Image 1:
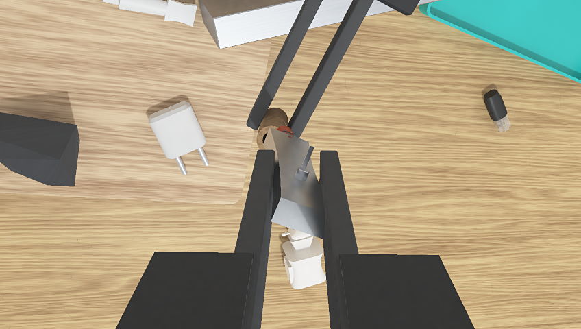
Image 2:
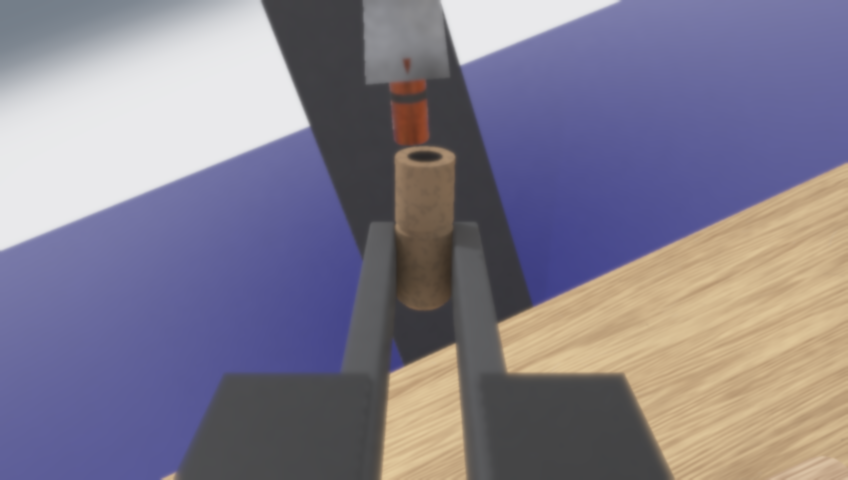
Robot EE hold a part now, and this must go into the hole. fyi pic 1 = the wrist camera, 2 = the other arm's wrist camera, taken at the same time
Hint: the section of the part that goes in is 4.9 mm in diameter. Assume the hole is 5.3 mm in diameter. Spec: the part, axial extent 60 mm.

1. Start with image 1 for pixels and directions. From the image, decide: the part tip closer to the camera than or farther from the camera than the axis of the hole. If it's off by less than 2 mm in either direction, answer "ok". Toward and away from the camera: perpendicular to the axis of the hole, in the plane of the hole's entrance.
closer
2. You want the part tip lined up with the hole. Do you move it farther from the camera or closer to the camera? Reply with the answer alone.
farther
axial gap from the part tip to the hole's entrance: 4 mm
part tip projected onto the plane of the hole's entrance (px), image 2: (411, 166)
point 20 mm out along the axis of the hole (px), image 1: (268, 162)
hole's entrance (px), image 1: (271, 140)
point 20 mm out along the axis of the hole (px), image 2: (426, 17)
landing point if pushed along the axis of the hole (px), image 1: (284, 130)
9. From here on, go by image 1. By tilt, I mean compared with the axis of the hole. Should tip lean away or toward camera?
toward
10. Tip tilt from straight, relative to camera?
2° away from the camera.
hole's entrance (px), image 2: (425, 156)
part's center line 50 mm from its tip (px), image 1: (299, 198)
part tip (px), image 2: (411, 139)
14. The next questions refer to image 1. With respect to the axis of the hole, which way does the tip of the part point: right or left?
left
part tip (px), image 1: (283, 134)
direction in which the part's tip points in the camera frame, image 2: [0.06, 0.88, 0.48]
